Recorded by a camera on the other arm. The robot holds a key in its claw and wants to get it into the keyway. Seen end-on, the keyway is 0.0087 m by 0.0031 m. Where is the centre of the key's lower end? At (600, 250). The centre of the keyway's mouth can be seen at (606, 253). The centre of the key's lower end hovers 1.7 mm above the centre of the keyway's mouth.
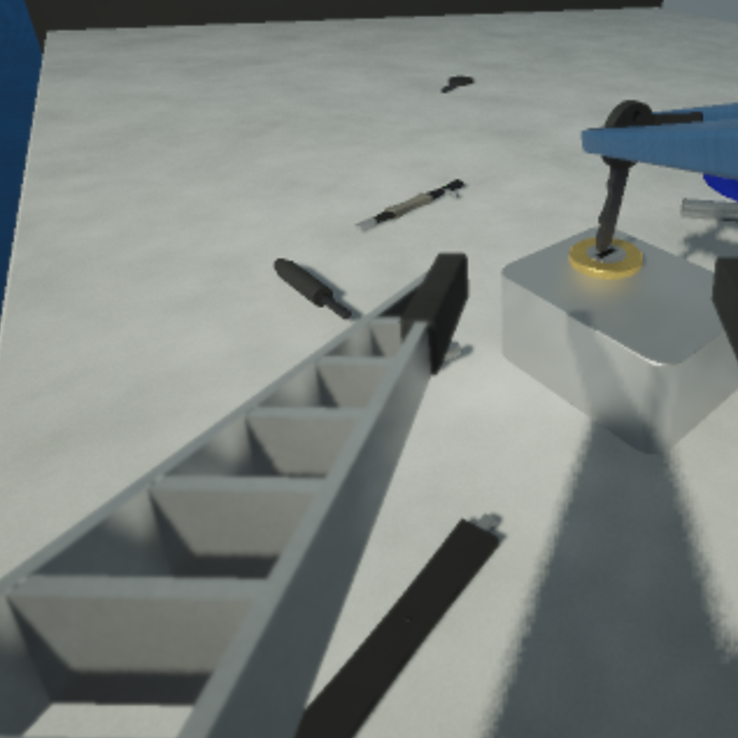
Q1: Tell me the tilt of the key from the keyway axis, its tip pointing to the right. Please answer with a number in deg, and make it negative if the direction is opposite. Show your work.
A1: Tip at (600, 250)
50 mm back along its center line: (633, 109)
If it were straight, that would be at (610, 109)
The difference has a component of 22.8 px to the right
At about 3.18 px/mm, that's 22.8 / 3.18 = 7.2 mm
Its upper end leans asin(7.2 / 50) = 8° that way, so its tip points to the left
Answer: -8

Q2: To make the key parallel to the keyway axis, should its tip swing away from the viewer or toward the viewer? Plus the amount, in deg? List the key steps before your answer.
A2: If it were straight, the key would be seen about 62° from end-on
It's seen about 67° from end-on
Its upper end leans 67 - 62 = 5° away from the viewer, so its tip points toward the viewer
Answer: Away, 5 degrees

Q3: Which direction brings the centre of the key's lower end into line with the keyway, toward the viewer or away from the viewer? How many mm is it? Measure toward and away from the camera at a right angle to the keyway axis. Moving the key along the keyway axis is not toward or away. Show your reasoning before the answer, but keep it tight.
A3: Tip at (600, 250), keyway at (606, 253)
Gap along the axis ≈ 1.7 mm
Pushed straight in, it lands at (599, 254)
Its miss has a component of 2.0 px toward the viewer
Scale that way ≈ 1.35 px/mm
Offset = 2.0 / 1.35 = 1.5 mm
Answer: Away, 1.5 mm
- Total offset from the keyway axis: 2.7 mm
